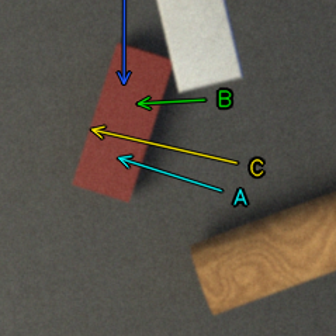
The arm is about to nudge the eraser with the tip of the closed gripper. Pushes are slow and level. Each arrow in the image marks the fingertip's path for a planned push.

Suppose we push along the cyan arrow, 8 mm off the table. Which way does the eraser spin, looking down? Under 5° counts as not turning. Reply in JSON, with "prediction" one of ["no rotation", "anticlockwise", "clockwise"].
{"prediction": "clockwise"}
